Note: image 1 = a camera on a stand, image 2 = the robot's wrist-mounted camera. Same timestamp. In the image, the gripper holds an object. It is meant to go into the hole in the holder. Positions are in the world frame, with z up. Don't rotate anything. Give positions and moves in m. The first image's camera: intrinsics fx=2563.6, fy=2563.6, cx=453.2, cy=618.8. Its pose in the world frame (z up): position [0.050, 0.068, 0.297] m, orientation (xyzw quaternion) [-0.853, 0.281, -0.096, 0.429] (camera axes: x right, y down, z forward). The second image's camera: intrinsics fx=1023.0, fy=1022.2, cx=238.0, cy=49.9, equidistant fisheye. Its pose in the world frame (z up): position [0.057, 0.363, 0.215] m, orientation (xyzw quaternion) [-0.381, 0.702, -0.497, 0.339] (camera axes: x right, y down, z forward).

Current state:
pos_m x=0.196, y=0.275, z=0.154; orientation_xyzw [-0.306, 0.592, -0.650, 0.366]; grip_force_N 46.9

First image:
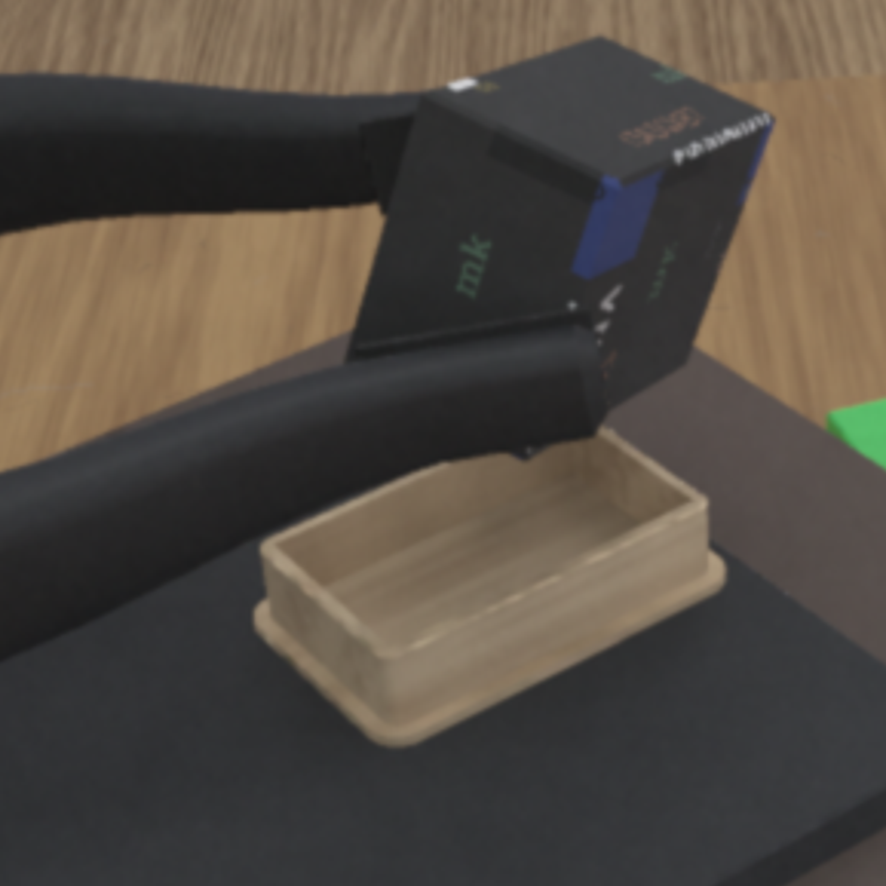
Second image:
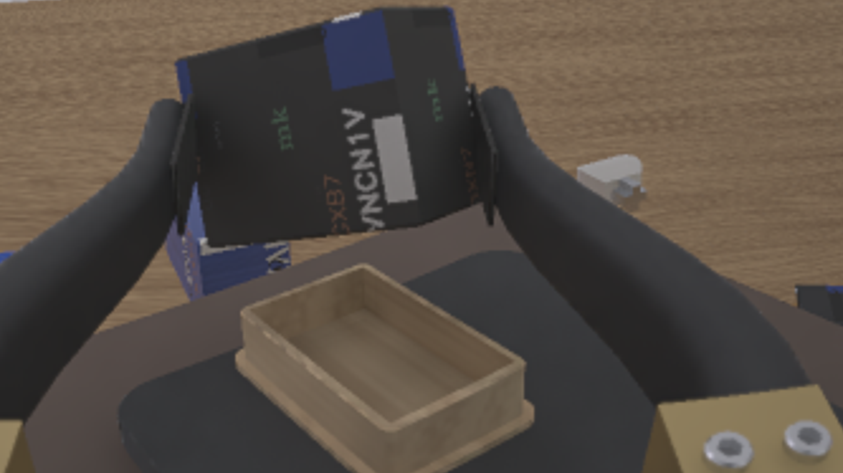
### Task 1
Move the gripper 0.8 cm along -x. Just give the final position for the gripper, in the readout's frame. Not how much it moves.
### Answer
x=0.188, y=0.275, z=0.154
